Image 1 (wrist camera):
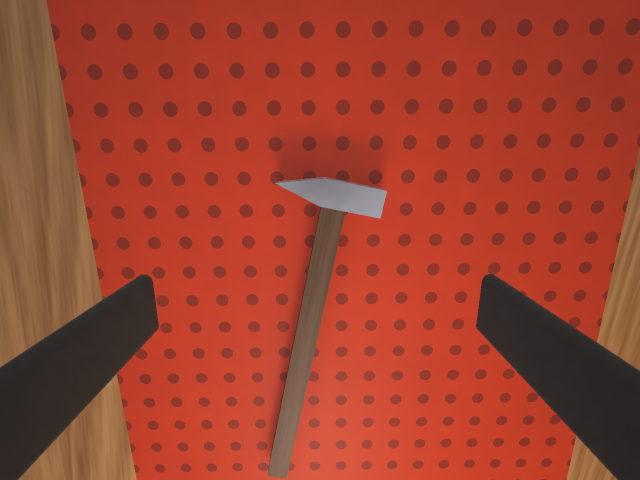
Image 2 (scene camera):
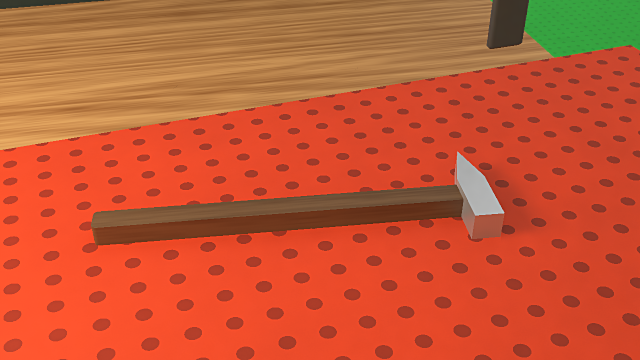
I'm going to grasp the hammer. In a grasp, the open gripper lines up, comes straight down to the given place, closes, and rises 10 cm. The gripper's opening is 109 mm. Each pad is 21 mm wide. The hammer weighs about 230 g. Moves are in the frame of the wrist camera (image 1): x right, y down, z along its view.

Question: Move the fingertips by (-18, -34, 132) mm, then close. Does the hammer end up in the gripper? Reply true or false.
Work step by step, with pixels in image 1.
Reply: Open fingertips: (221, 223) and (367, 222)
Their height above the table: 11 mm
Way in: a finger hits the hammer at (375, 213).
Answer: false
